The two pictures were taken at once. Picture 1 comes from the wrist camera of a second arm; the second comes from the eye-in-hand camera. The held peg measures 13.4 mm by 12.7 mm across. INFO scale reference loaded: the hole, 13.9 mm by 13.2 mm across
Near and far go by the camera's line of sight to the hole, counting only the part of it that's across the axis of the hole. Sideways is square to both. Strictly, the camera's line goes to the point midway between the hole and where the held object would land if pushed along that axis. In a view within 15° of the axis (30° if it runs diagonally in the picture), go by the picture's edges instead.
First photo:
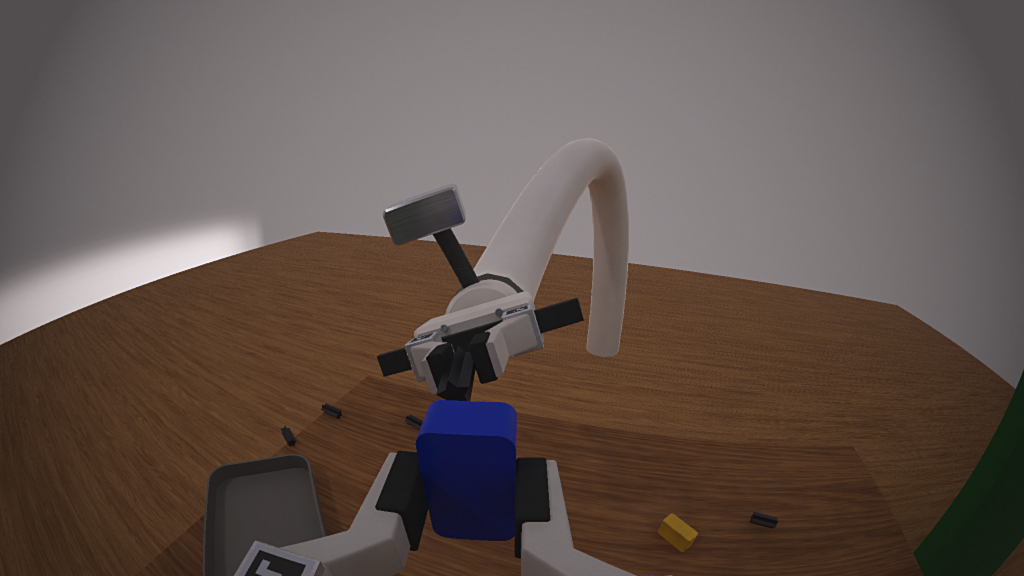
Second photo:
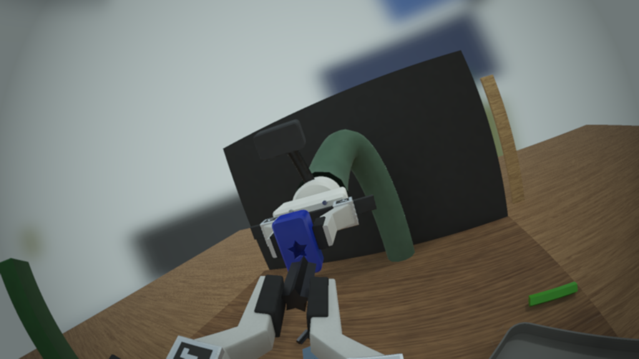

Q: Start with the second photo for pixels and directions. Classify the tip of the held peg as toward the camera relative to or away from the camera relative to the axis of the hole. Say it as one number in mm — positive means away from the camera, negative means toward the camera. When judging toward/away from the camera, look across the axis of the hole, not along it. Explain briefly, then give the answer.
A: The second photo: tip at (304, 266), hole at (298, 250)
The first photo: tip at (454, 395), hole at (473, 460)
Let g be the gap along the axis, d the offset away from the second photo's camera, and s the offset to the right in the second photo
s ≈ 7.0 mm
In the second photo it looks 6.8 mm out along the axis: 0.45 g + 0.89 d - 0.04 s = 6.8
In the first photo it looks 23.0 mm out along the axis: 0.69 g - 0.48 d - 0.54 s = 23.0
Solving: g = 32.8 mm, d = -8.6 mm
Answer: -8.6
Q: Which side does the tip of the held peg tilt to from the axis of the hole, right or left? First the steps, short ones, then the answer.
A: Tip at (304, 266)
30 mm back along its center line: (295, 299)
If it were straight, that would be at (292, 298)
The difference has a component of 3.3 px right
At about 2.37 px/mm, that's 3.3 / 2.37 = 1.4 mm
Its back end leans asin(1.4 / 30) = 3° that way, so its tip points left
Answer: left
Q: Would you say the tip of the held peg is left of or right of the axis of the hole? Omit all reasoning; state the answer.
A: right
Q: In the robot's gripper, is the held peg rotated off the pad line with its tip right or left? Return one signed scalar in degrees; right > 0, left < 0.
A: 2
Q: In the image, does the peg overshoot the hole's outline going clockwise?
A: Yes.
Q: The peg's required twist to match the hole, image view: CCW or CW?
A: CCW
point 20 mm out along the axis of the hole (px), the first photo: (479, 421)
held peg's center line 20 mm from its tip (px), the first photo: (460, 370)
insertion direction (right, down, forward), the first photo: [-0.03, 0.30, -0.95]
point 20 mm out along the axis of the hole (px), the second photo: (291, 263)
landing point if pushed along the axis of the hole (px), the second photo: (312, 243)
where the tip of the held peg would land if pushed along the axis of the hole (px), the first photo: (437, 453)
